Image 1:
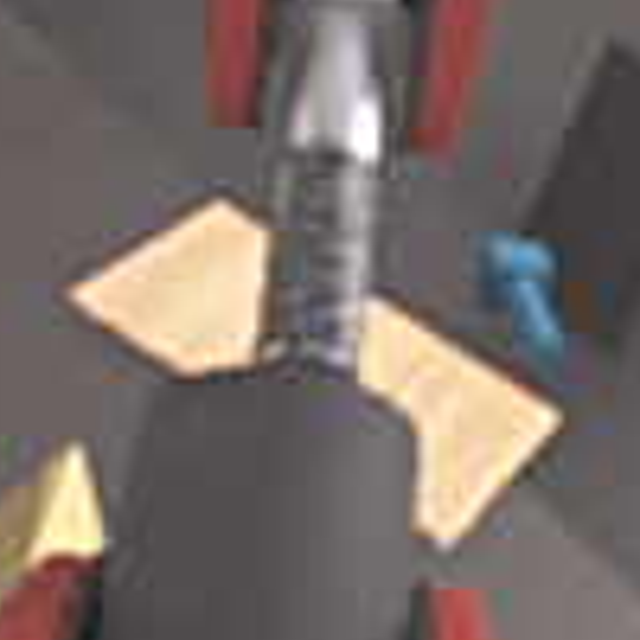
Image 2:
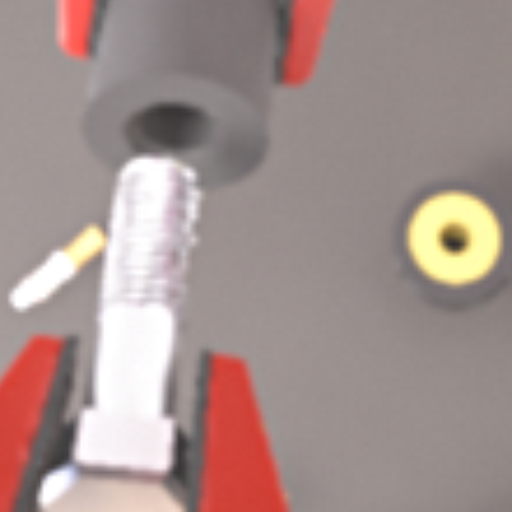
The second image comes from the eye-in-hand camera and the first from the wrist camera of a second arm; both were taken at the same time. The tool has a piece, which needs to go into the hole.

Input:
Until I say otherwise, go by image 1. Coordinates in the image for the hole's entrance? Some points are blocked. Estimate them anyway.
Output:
x=280, y=436

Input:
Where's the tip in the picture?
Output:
x=303, y=377

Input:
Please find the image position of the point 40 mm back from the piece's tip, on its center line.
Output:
x=340, y=68

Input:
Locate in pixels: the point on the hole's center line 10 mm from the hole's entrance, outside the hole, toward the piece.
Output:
x=293, y=351

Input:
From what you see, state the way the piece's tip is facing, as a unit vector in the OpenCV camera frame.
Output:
[-0.04, 0.83, -0.56]

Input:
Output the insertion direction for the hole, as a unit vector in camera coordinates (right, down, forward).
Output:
[-0.04, 0.78, -0.62]

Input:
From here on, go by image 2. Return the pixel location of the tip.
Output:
x=159, y=182

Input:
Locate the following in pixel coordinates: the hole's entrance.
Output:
x=175, y=136

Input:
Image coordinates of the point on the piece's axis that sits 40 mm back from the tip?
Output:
x=127, y=422

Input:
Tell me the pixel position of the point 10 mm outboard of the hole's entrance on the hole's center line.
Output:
x=168, y=188

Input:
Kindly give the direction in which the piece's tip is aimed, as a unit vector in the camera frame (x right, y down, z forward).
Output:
[0.03, -0.66, 0.75]

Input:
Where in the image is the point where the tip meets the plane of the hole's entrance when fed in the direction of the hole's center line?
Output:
x=165, y=141

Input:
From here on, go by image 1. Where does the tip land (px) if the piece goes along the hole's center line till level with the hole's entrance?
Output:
x=294, y=444

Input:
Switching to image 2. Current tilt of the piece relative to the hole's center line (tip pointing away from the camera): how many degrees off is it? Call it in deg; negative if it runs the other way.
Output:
4

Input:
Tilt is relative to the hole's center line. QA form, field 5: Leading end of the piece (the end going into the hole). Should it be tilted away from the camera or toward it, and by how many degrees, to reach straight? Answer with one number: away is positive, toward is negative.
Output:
-4°

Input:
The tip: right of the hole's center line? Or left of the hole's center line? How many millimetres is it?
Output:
Left, 1.4 mm

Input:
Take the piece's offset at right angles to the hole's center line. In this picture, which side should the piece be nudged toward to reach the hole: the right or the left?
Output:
It should be nudged toward the right.
